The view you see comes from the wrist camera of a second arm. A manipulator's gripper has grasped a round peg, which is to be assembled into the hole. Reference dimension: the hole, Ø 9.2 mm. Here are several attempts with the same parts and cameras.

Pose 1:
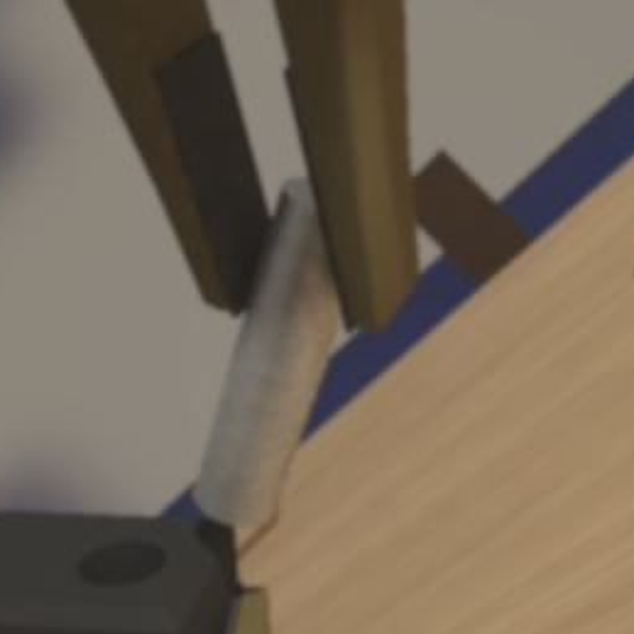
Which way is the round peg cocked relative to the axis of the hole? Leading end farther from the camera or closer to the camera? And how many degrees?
14° farther
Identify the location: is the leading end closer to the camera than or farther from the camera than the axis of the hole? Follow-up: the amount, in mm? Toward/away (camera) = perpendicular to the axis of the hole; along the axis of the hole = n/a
1 mm farther

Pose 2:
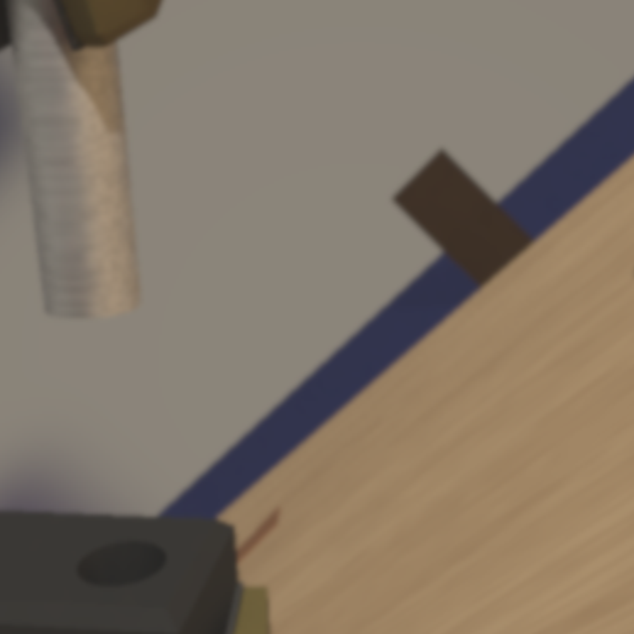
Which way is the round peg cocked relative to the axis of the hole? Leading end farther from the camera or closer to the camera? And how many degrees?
0°
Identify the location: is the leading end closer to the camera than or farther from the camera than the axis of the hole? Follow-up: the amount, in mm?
0 mm

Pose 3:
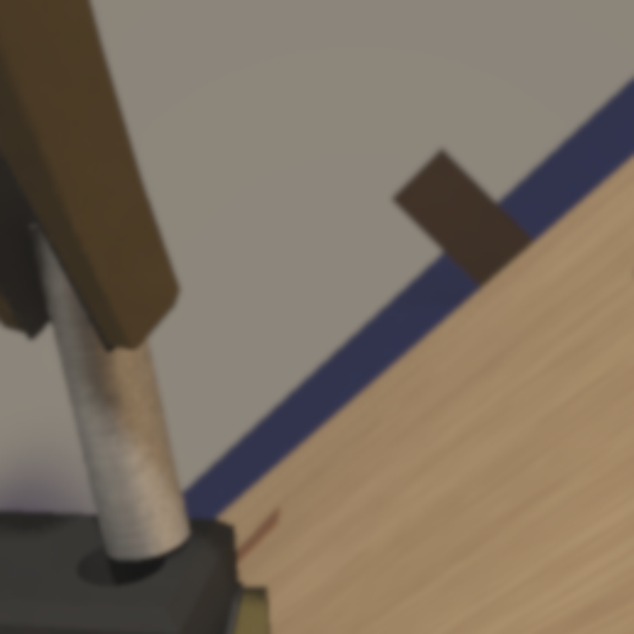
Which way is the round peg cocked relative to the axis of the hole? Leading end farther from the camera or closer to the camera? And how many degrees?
5° closer
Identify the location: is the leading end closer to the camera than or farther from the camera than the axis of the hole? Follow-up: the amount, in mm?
3 mm farther

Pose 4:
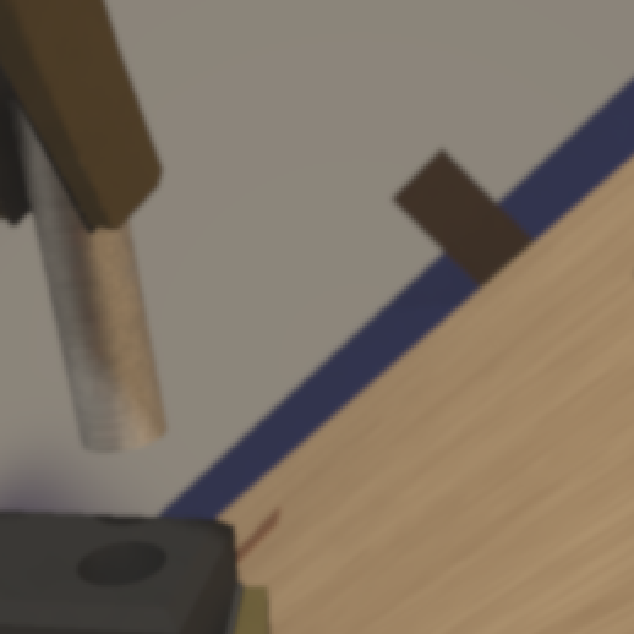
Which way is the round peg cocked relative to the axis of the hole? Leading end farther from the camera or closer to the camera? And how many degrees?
2° closer
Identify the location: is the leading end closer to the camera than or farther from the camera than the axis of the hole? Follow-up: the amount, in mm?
5 mm farther
